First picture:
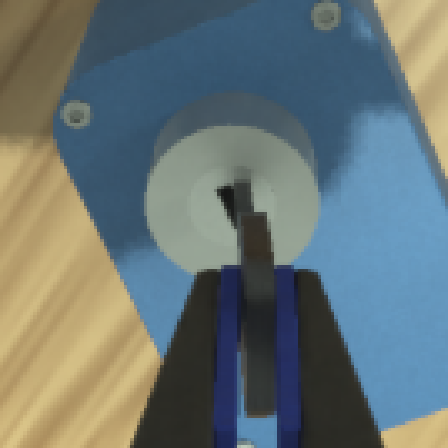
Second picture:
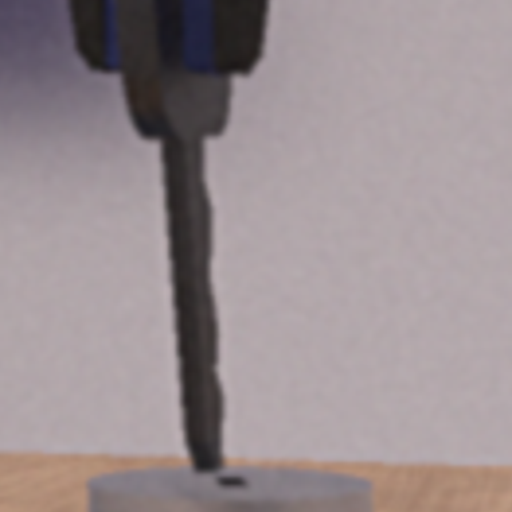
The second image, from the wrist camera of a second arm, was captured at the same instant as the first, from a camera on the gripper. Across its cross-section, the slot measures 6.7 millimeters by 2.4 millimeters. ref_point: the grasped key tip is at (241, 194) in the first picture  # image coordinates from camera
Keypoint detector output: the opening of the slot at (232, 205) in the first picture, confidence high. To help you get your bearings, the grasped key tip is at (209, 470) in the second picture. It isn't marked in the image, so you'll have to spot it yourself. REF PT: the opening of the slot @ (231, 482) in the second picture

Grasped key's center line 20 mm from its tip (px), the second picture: (191, 234)
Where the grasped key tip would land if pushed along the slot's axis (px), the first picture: (241, 191)
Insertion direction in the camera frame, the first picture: [0.00, -0.33, 0.94]
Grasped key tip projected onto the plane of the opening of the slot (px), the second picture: (209, 484)
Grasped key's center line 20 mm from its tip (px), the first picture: (248, 251)
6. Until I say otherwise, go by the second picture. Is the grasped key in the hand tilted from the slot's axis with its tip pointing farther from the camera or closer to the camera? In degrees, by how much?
2° farther
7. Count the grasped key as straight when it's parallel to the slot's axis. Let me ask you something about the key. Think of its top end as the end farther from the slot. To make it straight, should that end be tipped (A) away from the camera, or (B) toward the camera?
A
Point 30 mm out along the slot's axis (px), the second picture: (229, 127)
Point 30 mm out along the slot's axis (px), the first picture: (228, 306)
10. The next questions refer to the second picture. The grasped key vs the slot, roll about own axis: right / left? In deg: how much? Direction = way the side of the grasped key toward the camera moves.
23° left
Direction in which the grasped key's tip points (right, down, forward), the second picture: [0.03, 0.96, 0.26]
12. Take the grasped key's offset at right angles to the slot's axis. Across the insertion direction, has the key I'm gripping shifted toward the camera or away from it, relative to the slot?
It has shifted toward the camera.
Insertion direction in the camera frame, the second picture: [-0.03, 0.97, 0.23]
